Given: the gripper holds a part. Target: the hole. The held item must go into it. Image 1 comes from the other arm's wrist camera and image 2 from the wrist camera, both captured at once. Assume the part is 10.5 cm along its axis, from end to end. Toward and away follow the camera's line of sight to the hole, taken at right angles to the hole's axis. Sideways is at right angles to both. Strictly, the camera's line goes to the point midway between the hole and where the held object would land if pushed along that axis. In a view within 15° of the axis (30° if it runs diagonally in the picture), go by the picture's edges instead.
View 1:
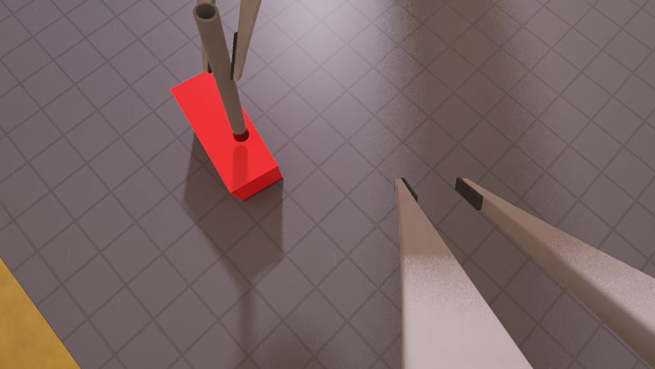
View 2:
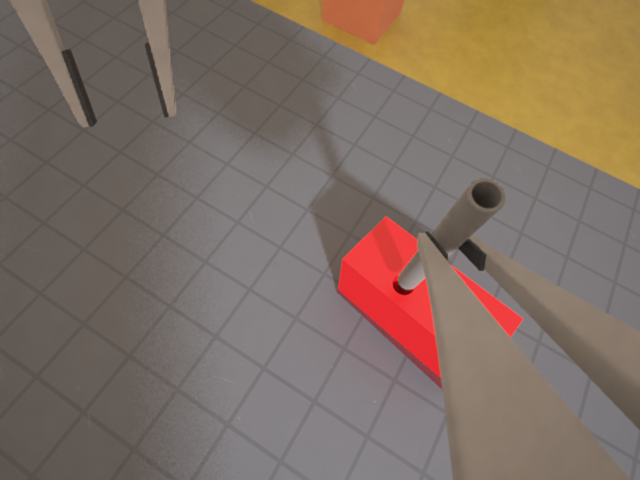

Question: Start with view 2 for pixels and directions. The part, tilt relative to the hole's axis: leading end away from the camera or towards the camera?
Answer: away
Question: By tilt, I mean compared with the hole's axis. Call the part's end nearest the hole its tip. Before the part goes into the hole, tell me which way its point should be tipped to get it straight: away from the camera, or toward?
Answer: Toward
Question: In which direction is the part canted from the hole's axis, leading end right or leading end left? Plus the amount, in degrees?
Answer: 4° left
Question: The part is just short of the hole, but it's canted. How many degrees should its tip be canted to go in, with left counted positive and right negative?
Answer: -4°
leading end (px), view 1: (238, 127)
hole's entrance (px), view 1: (241, 134)
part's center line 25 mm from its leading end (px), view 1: (233, 109)
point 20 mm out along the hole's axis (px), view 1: (235, 125)
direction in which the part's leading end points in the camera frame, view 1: [-0.12, 0.32, 0.94]
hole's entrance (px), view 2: (403, 284)
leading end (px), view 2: (407, 279)
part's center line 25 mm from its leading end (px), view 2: (418, 267)
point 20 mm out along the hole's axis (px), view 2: (411, 270)
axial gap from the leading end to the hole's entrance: 11.0 mm
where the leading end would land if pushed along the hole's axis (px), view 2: (403, 287)
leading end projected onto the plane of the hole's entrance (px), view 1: (241, 132)
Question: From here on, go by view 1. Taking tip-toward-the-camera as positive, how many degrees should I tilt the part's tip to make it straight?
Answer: -6 degrees
